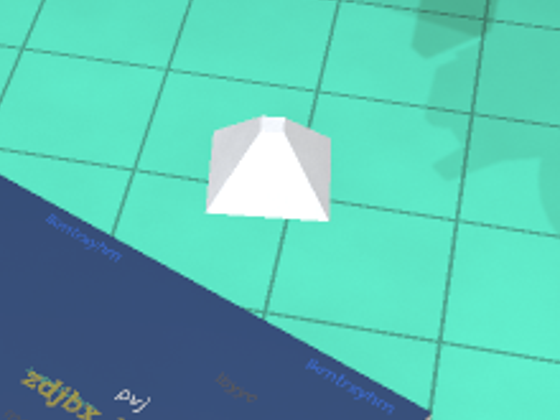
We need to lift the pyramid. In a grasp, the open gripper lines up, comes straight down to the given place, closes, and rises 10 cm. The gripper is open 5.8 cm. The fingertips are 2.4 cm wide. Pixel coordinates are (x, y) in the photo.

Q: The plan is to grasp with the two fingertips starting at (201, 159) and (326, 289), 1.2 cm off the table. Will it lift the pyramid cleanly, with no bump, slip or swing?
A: No.
